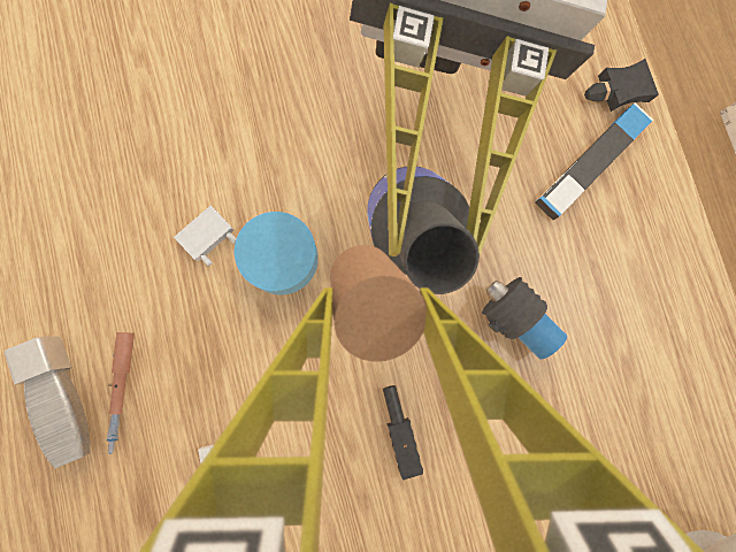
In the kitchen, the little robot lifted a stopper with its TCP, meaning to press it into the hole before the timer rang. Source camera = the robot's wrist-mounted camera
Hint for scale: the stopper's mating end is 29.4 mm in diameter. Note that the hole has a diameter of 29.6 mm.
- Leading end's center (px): (362, 275)
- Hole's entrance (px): (441, 259)
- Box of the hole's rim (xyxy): [407, 225, 476, 291]
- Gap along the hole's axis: 2.5 mm
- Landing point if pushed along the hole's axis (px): (361, 273)
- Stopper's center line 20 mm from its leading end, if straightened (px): (363, 294)
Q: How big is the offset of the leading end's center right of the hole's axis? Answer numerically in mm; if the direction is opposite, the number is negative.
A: -34.0
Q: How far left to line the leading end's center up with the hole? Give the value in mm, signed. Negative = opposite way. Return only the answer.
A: -34.0
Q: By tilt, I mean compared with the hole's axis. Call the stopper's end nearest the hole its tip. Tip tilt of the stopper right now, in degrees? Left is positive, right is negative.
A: +6°
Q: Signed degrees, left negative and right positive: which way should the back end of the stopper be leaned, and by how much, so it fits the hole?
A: -6°
